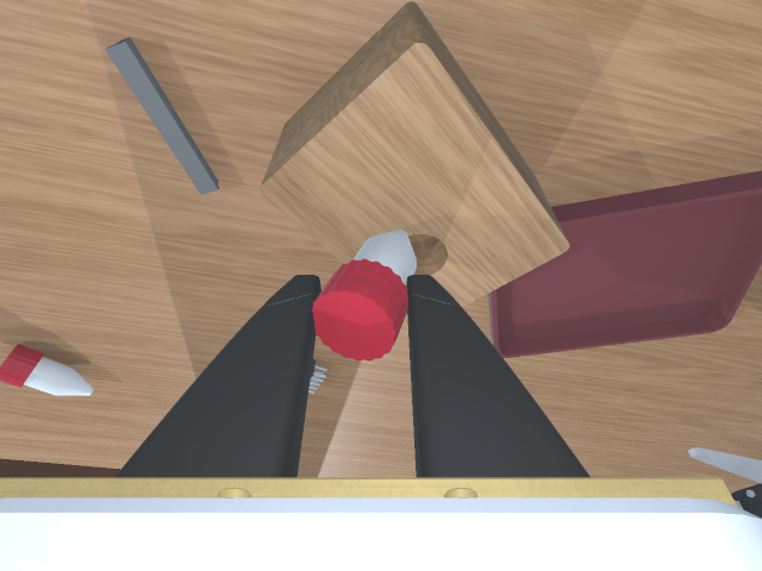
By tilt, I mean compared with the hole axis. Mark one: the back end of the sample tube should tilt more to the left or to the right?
right
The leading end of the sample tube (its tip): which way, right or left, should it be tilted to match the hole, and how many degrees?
Left, 16°
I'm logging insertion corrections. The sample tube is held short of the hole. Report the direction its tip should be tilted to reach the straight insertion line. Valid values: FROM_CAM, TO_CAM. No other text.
TO_CAM
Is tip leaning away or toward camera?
away
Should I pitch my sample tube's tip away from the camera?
No.
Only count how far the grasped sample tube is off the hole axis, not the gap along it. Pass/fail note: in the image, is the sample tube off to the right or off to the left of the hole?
Off to the left
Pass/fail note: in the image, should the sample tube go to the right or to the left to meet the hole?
To the right
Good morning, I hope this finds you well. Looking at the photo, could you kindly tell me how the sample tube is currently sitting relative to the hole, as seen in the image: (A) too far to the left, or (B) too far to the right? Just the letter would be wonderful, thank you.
A
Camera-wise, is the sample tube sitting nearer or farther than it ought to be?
nearer
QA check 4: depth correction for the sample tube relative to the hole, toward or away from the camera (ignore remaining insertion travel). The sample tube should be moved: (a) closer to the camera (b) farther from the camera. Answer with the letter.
b
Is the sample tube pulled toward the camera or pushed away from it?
pulled
